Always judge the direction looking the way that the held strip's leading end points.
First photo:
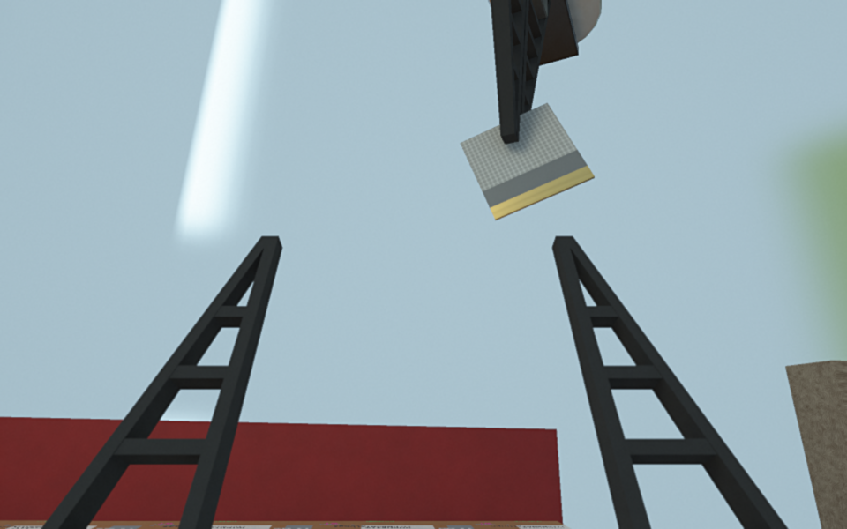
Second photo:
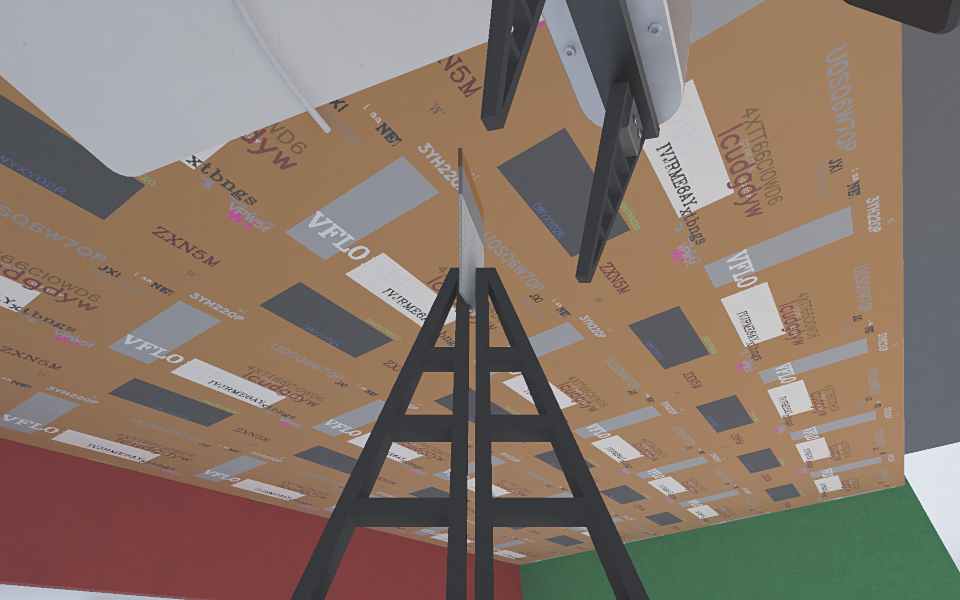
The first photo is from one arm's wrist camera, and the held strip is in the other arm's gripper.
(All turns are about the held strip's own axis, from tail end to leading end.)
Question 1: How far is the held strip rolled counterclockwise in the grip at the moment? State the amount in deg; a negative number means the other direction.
9
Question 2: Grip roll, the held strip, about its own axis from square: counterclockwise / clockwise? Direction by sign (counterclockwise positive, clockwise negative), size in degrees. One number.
9
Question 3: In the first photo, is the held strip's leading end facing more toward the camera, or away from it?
toward
